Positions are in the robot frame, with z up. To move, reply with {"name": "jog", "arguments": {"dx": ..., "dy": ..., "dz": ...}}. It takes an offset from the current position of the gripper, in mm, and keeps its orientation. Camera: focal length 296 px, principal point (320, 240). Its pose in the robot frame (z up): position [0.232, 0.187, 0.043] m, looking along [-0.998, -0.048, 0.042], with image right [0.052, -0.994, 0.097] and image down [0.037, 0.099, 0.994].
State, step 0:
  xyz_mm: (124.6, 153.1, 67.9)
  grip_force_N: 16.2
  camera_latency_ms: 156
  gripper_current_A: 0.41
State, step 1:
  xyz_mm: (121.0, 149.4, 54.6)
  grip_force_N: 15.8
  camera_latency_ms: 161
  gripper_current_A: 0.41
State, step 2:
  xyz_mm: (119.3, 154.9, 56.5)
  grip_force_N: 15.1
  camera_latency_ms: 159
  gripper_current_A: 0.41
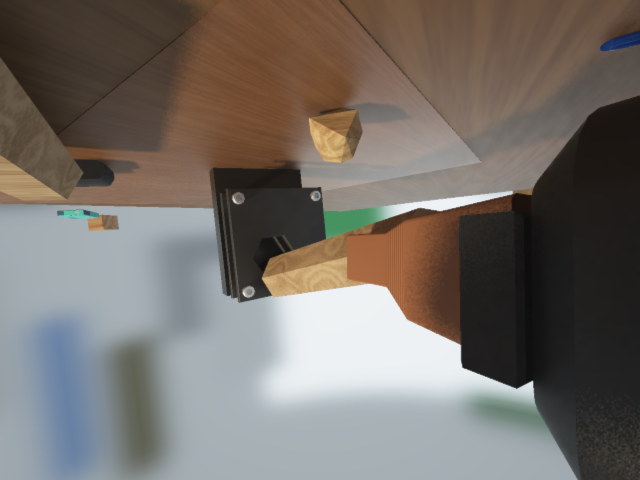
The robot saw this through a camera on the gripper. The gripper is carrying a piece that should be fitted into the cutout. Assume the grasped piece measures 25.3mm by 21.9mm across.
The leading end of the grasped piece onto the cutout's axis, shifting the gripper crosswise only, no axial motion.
{"name": "jog", "arguments": {"dx": 0.2, "dy": 0.4, "dz": -12.2}}

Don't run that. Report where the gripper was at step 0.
(124.6, 153.1, 67.9)

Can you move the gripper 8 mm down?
{"name": "jog", "arguments": {"dx": 0.0, "dy": 0.0, "dz": -8.0}}
